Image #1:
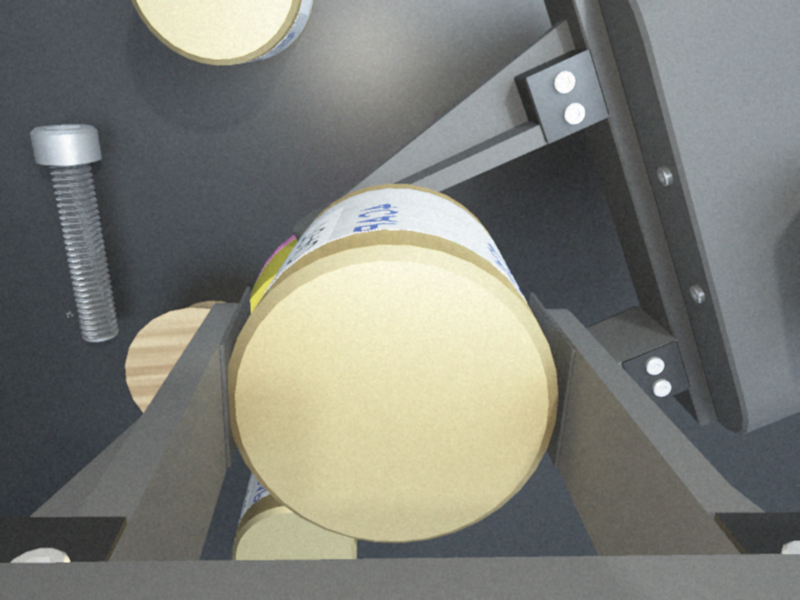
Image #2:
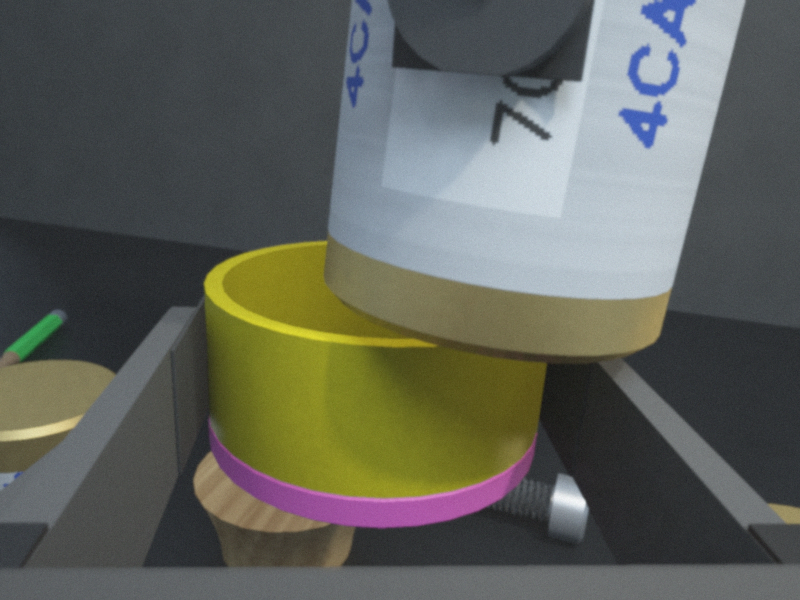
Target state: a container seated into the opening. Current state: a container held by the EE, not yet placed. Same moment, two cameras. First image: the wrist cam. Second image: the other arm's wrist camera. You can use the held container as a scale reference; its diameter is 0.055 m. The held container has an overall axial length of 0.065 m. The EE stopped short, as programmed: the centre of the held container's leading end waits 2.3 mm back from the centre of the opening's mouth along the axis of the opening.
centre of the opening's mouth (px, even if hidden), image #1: (355, 364)
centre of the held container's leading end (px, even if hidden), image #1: (396, 289)
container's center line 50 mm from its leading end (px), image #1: (393, 372)
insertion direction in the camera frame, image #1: [-0.06, -0.37, 0.93]
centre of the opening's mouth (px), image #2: (381, 280)
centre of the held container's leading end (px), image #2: (485, 304)
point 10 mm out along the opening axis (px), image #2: (384, 230)
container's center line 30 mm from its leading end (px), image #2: (517, 122)
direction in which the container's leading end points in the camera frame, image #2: [-0.13, 0.95, 0.27]
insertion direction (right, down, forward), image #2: [-0.06, 0.95, 0.31]
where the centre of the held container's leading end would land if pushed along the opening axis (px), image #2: (484, 317)
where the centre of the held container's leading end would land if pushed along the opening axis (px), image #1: (395, 285)
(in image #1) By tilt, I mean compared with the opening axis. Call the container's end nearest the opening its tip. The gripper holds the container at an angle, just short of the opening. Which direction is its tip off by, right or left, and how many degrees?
Right, 3.5 degrees
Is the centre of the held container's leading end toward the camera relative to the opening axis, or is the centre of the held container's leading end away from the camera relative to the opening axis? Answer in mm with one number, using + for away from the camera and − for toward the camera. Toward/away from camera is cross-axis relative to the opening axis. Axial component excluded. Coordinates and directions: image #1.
-22.4
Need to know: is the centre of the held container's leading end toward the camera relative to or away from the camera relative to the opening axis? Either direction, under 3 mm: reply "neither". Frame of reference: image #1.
toward
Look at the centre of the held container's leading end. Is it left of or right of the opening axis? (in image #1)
right
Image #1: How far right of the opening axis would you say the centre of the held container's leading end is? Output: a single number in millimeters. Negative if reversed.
11.8
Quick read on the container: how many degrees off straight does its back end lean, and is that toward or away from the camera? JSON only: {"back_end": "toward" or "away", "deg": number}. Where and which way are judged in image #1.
{"back_end": "toward", "deg": 3.2}
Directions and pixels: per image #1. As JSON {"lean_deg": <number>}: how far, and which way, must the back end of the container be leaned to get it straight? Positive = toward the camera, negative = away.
{"lean_deg": -3.2}
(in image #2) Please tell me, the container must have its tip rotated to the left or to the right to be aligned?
To the right.
